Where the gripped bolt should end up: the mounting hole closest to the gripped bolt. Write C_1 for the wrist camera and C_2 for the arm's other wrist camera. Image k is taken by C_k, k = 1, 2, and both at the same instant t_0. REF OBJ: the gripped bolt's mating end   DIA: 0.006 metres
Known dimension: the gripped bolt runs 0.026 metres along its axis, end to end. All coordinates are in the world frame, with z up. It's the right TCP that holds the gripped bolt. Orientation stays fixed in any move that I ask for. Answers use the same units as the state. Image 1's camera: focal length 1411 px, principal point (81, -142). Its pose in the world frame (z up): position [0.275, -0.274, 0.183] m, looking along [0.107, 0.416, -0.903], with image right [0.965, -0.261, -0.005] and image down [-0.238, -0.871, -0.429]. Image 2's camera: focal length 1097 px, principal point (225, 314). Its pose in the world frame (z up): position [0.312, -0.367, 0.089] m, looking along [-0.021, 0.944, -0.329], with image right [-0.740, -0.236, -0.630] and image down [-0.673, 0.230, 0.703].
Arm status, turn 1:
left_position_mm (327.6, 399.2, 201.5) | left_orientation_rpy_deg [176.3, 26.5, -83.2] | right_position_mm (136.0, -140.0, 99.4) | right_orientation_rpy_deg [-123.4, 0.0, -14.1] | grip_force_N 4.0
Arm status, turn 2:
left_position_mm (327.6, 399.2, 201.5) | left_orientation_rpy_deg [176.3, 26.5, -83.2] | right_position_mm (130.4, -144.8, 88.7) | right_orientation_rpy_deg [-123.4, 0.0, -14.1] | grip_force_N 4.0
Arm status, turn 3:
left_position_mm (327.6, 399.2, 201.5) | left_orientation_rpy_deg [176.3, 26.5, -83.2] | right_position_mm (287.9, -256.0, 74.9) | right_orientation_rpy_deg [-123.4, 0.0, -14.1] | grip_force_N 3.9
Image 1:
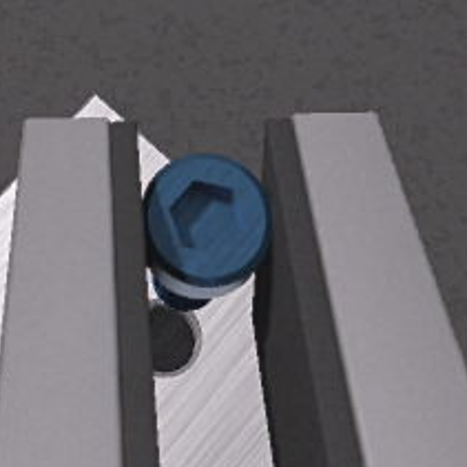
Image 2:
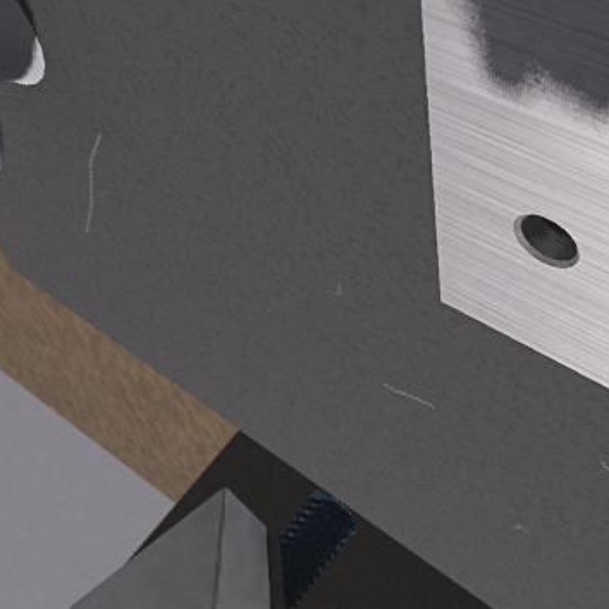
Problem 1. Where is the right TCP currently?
(287.9, -256.0, 74.9)
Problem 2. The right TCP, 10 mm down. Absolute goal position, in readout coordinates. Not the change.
(287.9, -256.0, 64.9)
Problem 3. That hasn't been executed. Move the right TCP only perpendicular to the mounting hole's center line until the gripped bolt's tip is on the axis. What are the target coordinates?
(288.0, -256.2, 74.9)
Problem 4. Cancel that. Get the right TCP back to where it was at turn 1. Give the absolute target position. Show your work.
Now at (287.9, -256.0, 74.9)
Move by (-151.9, 116.0, 24.5)
x: 287.9 - 151.9 = 136.0
y: -256.0 + 116.0 = -140.0
z: 74.9 + 24.5 = 99.4
Answer: (136.0, -140.0, 99.4)
